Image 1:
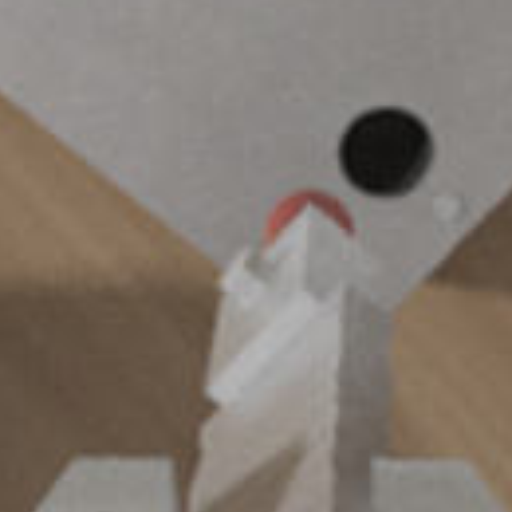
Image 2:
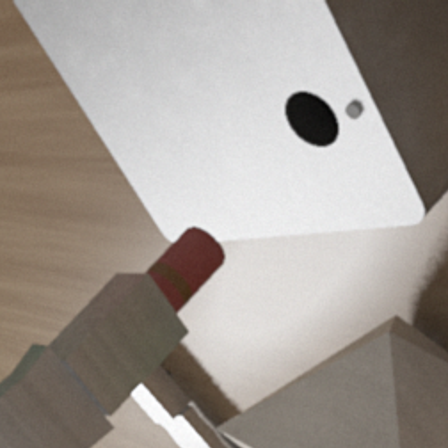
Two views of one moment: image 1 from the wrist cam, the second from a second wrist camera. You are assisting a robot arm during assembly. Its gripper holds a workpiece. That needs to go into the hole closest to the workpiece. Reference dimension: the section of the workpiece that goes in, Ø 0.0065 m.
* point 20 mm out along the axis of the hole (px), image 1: [398, 249]
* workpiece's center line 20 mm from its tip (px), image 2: [98, 360]
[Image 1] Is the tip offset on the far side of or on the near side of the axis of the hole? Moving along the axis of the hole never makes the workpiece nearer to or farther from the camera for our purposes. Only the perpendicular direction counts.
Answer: near side
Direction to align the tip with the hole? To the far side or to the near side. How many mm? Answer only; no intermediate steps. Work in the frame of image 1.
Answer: far side, 1.1 mm
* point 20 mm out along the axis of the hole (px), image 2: [203, 232]
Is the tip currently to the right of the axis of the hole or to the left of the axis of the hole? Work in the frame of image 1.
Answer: left
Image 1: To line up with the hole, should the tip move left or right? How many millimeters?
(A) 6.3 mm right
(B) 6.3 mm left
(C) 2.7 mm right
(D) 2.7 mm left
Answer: A
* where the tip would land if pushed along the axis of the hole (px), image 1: [307, 147]
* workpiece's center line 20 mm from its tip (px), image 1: [299, 346]
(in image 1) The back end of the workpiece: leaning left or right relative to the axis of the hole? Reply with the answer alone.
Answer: left
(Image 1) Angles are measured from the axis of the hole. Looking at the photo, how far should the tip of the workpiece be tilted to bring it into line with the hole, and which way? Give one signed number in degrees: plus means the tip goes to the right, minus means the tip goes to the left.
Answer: -3°
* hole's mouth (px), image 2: [311, 119]
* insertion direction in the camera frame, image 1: [-0.01, -0.53, 0.85]
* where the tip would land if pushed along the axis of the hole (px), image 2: [295, 152]
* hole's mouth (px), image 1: [386, 153]
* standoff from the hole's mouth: 17.5 mm
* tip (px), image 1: [310, 229]
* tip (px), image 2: [205, 245]
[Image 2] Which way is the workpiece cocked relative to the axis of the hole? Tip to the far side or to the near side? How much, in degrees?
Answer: near side, 3°
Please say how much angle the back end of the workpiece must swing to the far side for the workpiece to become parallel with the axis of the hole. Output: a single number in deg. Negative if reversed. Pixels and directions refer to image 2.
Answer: -3
